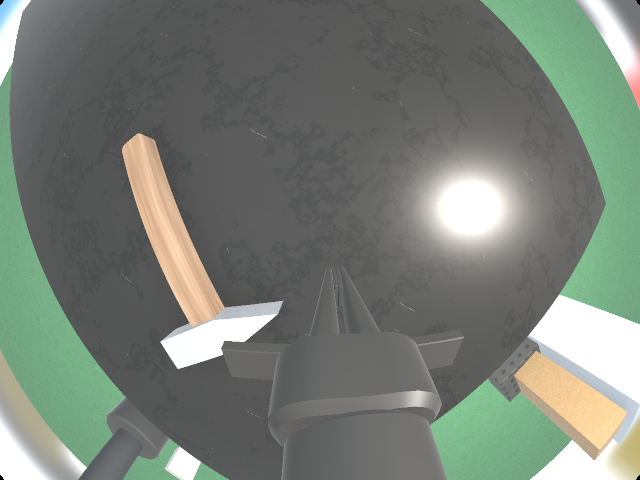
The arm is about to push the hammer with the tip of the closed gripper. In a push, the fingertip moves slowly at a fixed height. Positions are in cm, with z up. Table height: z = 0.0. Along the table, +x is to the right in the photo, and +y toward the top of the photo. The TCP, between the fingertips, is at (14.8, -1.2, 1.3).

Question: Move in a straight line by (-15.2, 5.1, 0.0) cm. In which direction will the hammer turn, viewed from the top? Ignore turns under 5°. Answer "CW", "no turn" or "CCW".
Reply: CCW

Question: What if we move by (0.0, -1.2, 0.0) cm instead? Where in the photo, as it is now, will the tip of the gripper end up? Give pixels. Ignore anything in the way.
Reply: (334, 291)

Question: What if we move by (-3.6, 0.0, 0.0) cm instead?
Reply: (282, 275)
